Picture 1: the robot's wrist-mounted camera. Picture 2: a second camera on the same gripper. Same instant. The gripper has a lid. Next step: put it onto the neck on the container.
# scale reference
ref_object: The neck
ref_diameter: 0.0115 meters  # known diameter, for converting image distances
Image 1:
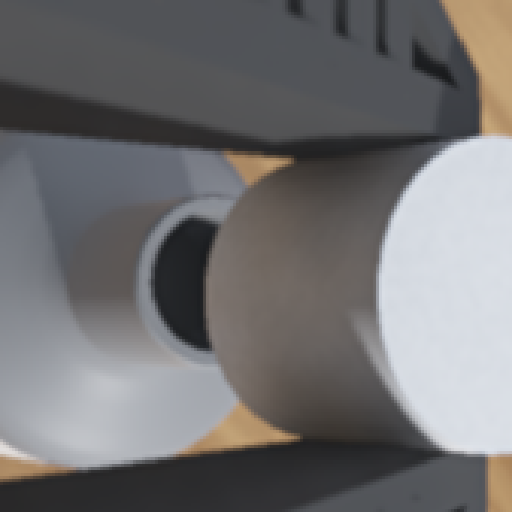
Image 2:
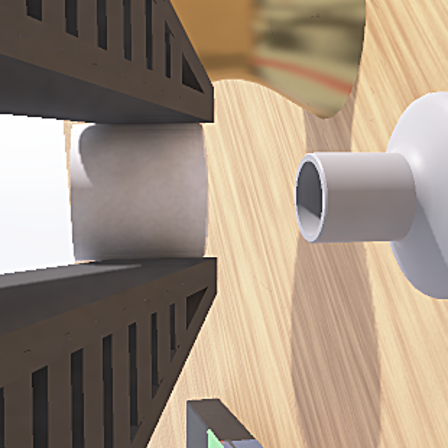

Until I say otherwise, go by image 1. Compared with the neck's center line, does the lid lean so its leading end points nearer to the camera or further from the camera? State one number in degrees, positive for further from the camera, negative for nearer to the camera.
-8
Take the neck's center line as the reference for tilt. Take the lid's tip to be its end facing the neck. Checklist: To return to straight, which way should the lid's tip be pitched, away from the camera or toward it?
The tip should be pitched 8° away from the camera.
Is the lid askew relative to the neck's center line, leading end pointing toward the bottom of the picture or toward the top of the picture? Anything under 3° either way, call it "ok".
ok
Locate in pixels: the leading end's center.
(320, 299)
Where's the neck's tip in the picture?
(217, 281)
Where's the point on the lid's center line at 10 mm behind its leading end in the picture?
(431, 296)
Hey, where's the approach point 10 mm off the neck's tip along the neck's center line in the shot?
(289, 278)
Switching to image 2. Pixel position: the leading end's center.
(202, 190)
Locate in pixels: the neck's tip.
(308, 198)
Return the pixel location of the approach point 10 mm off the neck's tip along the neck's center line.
(232, 199)
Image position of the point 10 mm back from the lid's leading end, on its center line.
(121, 191)
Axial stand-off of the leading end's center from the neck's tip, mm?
13.9 mm
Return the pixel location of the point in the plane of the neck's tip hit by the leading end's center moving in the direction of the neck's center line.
(308, 188)
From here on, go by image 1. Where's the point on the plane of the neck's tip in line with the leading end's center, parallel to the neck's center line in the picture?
(217, 300)
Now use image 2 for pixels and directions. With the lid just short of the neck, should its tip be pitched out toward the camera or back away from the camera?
Back away from the camera
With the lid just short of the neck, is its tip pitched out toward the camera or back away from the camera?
Out toward the camera
